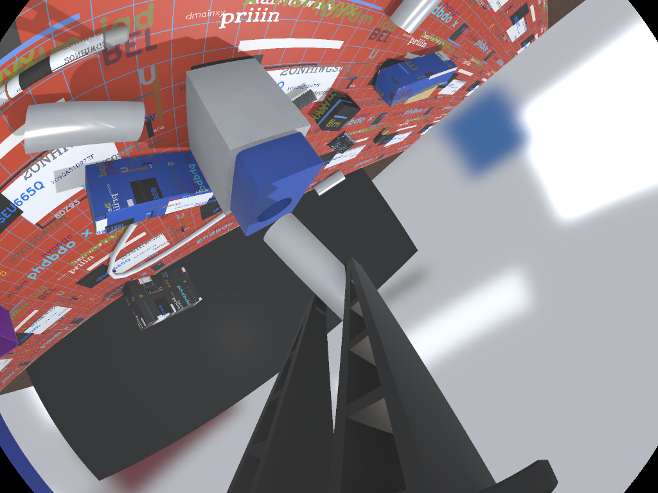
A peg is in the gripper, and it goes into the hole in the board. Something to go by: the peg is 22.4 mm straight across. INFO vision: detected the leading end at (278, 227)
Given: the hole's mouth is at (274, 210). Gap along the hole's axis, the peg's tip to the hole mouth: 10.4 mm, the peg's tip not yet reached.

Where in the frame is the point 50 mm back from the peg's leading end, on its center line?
(340, 290)
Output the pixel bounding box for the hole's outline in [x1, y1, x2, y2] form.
[256, 197, 292, 222]
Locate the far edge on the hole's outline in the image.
(277, 214)
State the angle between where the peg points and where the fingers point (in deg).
72.9°
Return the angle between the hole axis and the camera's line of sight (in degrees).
75.0°
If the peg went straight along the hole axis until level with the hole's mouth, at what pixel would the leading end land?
(268, 212)
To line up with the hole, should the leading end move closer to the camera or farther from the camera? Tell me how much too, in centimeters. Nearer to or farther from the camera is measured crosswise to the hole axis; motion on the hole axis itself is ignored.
Hard to tell from this view: probably between 0.6 cm closer and 0.4 cm farther. A closer look or another angle would help.
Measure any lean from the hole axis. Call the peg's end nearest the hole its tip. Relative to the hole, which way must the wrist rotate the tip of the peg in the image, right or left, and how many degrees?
Right, 10.7 degrees
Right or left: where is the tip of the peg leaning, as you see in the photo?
left
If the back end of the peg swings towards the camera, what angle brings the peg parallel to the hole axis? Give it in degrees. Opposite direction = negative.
-4.5
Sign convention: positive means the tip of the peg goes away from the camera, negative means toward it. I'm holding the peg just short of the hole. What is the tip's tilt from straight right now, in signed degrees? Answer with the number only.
4.5
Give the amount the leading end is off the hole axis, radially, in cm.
0.4 cm
